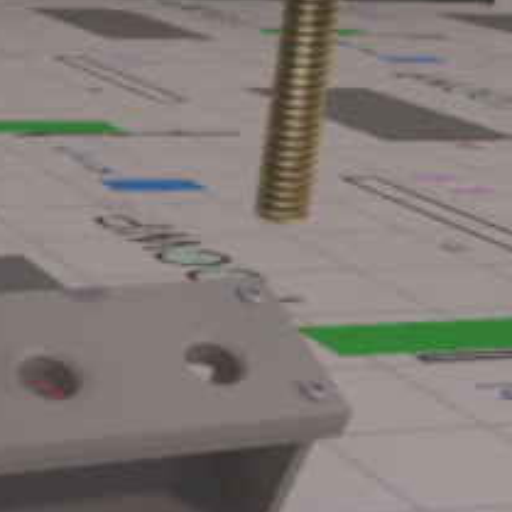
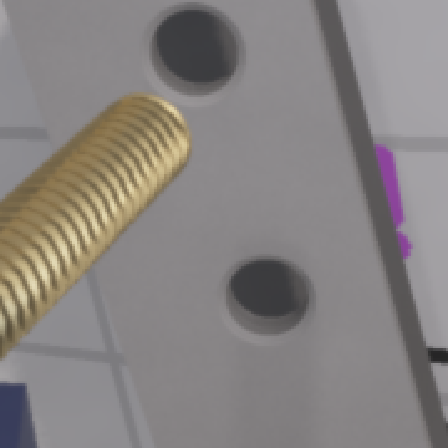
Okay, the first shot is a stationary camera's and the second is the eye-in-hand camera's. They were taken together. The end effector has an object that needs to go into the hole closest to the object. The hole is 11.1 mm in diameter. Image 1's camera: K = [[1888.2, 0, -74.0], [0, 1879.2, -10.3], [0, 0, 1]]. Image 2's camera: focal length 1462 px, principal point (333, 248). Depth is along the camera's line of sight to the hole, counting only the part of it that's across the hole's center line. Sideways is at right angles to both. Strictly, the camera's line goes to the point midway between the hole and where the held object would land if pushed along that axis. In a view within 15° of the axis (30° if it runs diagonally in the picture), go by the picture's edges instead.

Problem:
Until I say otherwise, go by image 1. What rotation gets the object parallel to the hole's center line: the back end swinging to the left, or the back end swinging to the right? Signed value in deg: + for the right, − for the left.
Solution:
13
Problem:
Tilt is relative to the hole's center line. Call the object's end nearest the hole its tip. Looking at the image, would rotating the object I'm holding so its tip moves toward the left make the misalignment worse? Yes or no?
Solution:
No
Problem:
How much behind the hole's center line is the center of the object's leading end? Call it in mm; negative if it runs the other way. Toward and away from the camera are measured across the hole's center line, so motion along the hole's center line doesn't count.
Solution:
1
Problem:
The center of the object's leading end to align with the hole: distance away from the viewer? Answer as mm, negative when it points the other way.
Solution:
-1
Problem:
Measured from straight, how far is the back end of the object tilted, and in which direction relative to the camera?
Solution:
12°, away from the camera
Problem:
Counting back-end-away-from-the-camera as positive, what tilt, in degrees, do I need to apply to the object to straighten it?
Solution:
-12 degrees
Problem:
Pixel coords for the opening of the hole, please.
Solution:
(214, 359)
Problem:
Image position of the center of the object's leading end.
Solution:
(280, 214)
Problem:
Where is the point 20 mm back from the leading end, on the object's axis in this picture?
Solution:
(296, 108)
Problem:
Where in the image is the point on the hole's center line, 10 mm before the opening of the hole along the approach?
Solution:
(231, 319)
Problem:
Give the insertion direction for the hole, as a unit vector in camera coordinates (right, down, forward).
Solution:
[-0.23, 0.82, 0.52]
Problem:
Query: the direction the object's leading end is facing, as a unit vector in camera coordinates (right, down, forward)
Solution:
[-0.08, 0.96, 0.28]
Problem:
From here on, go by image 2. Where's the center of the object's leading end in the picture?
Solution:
(149, 135)
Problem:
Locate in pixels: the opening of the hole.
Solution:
(193, 55)
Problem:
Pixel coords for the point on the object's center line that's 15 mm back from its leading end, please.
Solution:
(83, 198)
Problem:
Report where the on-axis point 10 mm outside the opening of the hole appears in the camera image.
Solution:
(183, 77)
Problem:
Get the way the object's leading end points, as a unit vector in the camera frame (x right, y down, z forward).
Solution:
[0.31, -0.46, 0.83]
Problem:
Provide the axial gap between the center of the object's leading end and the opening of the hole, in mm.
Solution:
35 mm
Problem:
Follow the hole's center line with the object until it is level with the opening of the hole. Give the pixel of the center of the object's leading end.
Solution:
(191, 48)
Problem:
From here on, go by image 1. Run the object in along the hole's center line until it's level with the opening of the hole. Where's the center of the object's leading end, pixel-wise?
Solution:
(218, 358)
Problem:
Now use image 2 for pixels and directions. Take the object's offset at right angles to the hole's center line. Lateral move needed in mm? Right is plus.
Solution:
1 mm
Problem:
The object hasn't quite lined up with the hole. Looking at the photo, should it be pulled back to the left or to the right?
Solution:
It should be pulled back to the right.
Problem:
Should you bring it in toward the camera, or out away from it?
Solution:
Out away from it
